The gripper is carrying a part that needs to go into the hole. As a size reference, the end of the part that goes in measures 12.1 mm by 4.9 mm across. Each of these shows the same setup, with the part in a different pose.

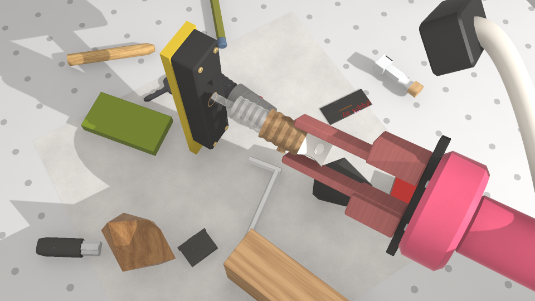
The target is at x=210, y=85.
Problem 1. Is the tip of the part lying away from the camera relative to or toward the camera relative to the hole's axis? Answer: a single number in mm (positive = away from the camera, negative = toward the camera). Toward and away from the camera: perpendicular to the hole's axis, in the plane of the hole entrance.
-4.2
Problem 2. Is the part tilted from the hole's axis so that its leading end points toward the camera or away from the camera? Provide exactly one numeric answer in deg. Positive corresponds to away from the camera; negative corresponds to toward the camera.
-8
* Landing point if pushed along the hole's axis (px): x=204, y=91
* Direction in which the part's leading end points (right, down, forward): [-0.89, -0.46, 0.07]

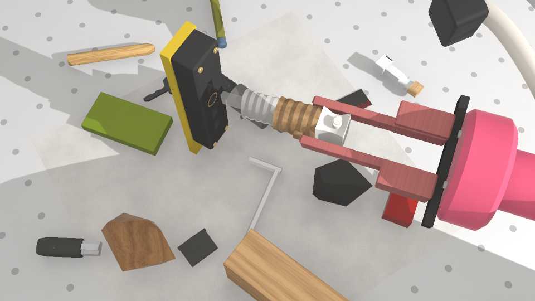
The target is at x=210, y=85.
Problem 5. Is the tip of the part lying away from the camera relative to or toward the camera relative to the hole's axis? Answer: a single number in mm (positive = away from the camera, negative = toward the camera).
-5.2
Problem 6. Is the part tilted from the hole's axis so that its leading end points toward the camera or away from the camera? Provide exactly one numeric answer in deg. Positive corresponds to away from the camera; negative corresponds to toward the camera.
0
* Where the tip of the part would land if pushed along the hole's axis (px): x=206, y=87
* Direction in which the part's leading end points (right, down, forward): [-0.93, -0.29, 0.21]

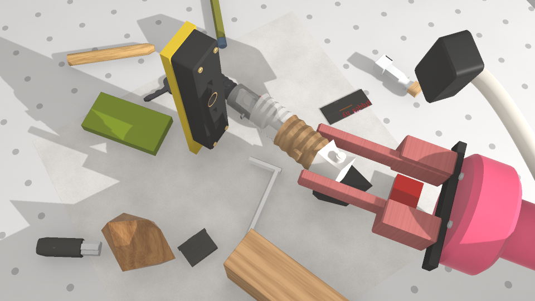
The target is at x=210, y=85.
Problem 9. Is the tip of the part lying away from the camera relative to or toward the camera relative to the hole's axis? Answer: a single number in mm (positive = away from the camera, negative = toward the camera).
-10.1
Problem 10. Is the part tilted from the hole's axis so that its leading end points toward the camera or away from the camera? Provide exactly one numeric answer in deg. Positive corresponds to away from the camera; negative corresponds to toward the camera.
5
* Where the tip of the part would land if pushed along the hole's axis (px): x=208, y=77
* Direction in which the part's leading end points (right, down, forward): [-0.74, -0.61, 0.28]

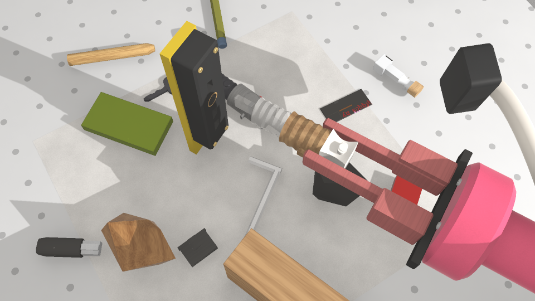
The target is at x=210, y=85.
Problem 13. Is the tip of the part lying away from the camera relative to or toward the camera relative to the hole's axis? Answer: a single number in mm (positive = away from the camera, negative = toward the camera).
0.0
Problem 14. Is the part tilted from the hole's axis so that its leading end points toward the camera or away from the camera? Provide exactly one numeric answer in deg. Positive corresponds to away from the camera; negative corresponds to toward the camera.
0
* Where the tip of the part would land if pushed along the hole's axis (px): x=210, y=85
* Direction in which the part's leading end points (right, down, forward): [-0.86, -0.47, 0.21]

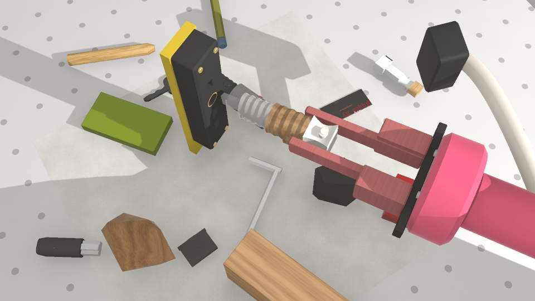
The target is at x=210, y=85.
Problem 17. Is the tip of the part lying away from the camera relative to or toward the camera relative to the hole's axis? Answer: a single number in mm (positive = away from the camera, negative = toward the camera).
24.1
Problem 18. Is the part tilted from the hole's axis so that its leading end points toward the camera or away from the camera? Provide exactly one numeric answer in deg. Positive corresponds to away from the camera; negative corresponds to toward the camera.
2
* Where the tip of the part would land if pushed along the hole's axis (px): x=217, y=94
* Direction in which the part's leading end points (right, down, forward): [-0.89, -0.38, 0.25]

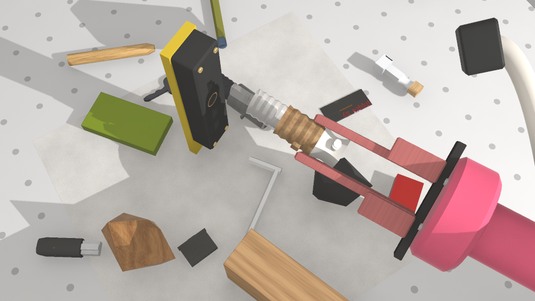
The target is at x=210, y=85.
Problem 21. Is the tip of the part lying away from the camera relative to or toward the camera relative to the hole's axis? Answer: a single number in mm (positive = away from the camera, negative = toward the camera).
-1.7
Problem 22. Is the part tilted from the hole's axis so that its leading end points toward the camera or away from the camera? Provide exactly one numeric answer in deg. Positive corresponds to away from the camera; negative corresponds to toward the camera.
-9
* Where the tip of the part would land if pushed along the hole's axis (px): x=213, y=77
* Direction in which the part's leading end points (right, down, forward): [-0.84, -0.53, 0.04]

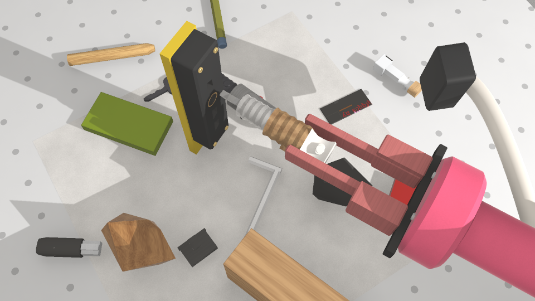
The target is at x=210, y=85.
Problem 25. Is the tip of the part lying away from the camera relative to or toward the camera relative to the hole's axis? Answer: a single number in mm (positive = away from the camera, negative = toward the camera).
10.6
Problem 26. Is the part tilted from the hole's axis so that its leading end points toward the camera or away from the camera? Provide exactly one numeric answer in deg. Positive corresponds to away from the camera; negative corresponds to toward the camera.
-2
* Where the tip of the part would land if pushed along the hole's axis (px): x=214, y=88
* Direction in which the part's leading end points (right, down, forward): [-0.85, -0.50, 0.17]
